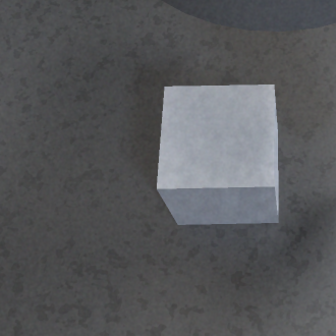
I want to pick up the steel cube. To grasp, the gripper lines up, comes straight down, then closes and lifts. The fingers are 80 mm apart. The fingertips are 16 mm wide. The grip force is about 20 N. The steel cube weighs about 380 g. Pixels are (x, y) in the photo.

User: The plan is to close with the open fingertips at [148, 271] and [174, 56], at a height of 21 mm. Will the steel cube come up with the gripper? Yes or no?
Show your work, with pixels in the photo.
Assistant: Way in: clear.
The fingers overlap it by 15 mm from their tips.
Width at the pads: 36 mm
Once gripped, the pads press on it head-on.
Weight: about 380 g
Center of mass: [224, 157], 17 mm horizontally from the middle of where it's gripped
The pads can hold that.
Answer: Yes
